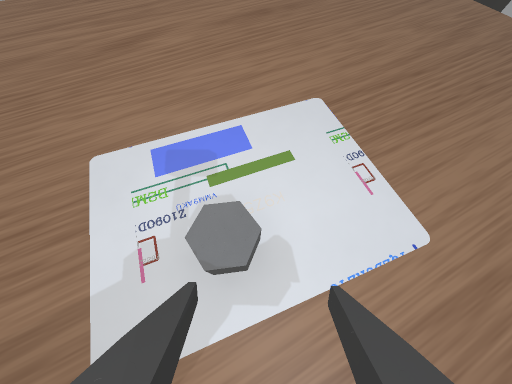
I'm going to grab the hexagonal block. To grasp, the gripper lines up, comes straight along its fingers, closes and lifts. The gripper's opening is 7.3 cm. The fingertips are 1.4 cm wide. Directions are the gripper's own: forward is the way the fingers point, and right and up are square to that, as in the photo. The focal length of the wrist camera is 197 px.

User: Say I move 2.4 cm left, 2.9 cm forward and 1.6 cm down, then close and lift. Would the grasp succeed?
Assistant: No
